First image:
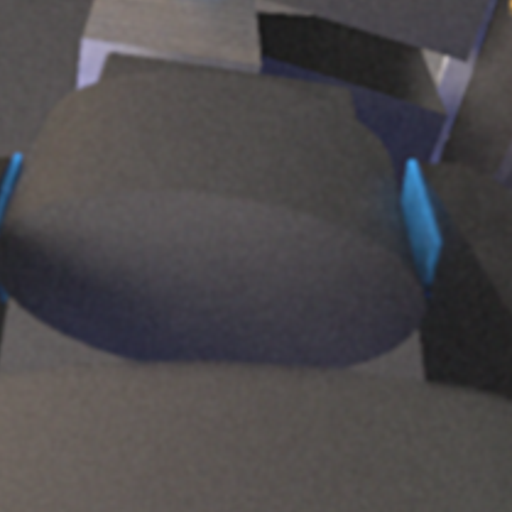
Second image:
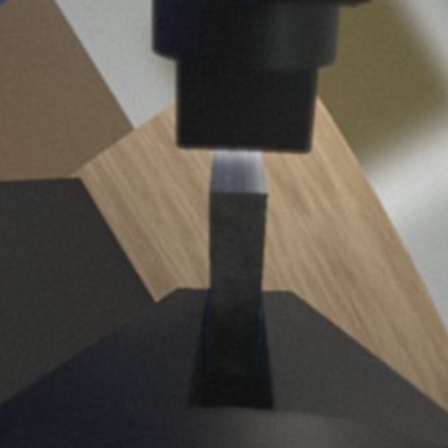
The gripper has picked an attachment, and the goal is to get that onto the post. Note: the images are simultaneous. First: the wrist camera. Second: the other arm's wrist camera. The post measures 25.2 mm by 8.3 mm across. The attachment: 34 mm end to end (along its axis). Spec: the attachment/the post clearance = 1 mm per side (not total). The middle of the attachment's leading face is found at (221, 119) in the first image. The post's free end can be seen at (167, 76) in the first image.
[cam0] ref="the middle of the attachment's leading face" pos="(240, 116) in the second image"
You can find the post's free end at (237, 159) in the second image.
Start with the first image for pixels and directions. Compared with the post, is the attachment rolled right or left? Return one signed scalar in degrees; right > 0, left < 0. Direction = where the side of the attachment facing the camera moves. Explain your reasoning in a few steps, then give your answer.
Across its leading end, its midline runs from (100, 100) to (339, 137)
Matched to the post, that would run from (101, 99) to (339, 138)
So it's rolled about 1° left
So: -1
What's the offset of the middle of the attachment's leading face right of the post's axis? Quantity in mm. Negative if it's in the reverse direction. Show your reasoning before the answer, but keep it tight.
Leading end at (221, 119), post at (167, 76)
Gap along the axis ≈ 9.5 mm
Pushed straight on, it lands at (221, 83)
Its miss has a component of 54.0 px right
Scale that way ≈ 7.05 px/mm
Offset = 54.0 / 7.05 = 7.7 mm
So: 7.7
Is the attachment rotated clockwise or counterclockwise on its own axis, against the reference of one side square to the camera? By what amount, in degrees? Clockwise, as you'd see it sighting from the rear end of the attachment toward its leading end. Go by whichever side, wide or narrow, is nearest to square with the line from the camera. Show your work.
Across its leading end, its midline runs from (100, 100) to (339, 137)
Square to the camera, that would run from (100, 111) to (341, 126)
So it's rolled about 6° clockwise
So: clockwise, 6°
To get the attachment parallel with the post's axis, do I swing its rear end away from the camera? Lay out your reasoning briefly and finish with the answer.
Leading end at (221, 119)
30 mm back along its center line: (211, 266)
If it were straight, that would be at (220, 273)
The difference has a component of 6.7 px towards the camera
At about 7.16 px/mm, that's 6.7 / 7.16 = 0.9 mm
Its rear end leans asin(0.9 / 30) = 2° that way, so its leading end points away from the camera
So: yes
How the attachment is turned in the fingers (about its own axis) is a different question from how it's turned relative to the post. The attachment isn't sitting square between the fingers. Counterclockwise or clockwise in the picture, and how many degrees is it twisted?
Clockwise, 8°
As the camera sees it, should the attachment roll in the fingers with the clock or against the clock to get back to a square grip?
against the clock
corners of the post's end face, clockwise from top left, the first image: (82, 38), (260, 64), (249, 114), (77, 88)
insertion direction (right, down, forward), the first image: [0.06, -0.53, 0.85]
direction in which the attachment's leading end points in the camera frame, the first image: [0.09, -0.50, 0.86]
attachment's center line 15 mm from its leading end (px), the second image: (244, 10)
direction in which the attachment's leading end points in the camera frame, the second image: [-0.01, 0.87, 0.50]
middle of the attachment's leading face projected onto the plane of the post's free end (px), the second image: (239, 178)
